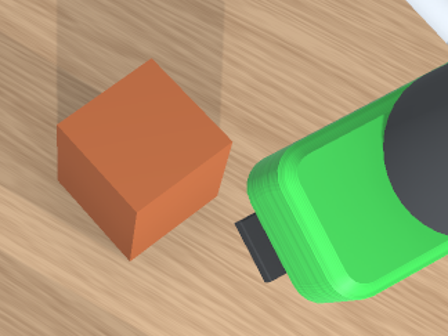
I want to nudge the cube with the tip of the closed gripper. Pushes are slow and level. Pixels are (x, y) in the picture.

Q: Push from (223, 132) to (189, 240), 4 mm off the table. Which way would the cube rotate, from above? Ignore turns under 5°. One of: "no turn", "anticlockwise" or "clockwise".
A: clockwise
